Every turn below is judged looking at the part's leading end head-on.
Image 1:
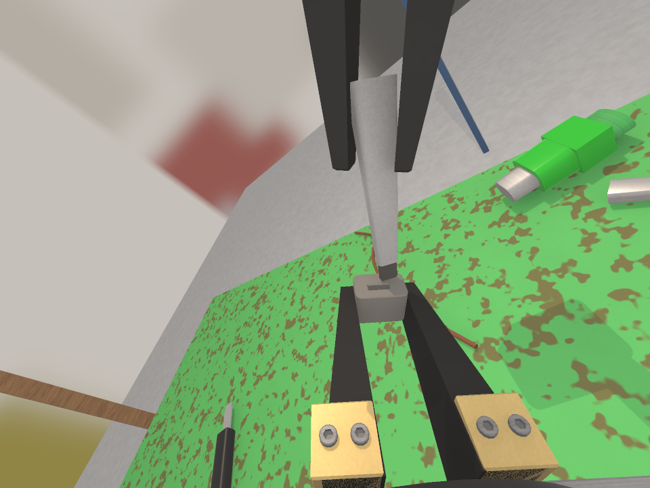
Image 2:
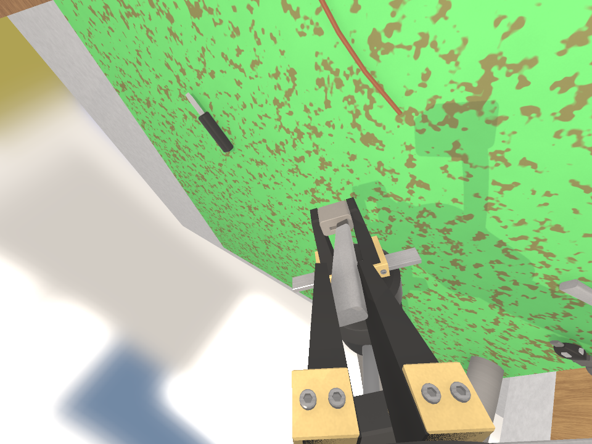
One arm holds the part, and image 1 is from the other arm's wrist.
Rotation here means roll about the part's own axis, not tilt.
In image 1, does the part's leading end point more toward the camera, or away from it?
Away
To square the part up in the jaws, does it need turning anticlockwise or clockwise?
Anticlockwise
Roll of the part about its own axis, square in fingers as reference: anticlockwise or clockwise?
Clockwise
